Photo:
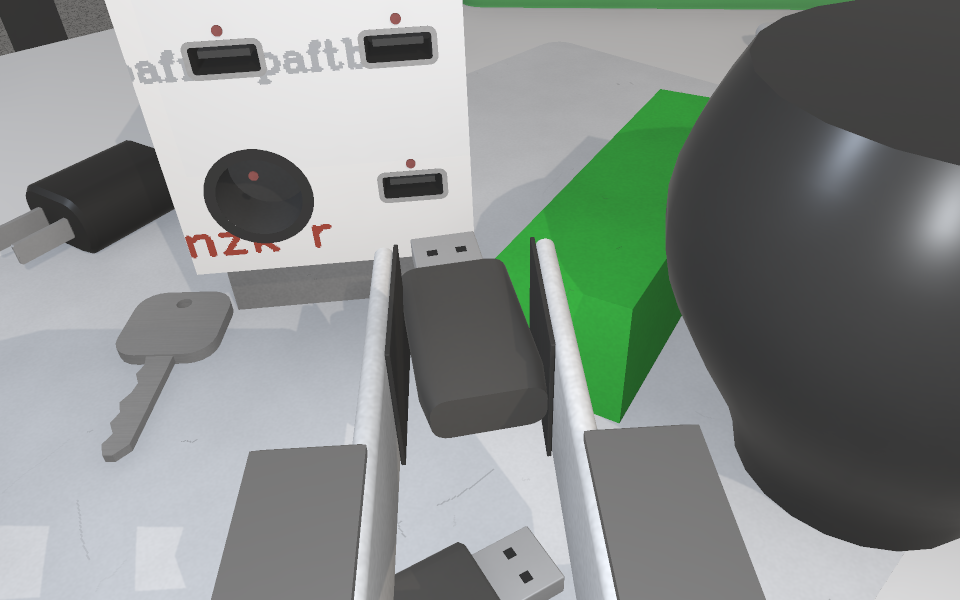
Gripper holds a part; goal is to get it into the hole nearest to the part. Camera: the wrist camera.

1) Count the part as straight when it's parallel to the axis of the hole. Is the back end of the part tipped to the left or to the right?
right

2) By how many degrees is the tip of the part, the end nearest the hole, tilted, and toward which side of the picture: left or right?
5° to the left

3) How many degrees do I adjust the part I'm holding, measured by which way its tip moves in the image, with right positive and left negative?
5°

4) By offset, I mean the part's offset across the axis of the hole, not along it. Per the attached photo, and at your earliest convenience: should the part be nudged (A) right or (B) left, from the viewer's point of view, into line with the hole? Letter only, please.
B

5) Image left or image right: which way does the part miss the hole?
Image right
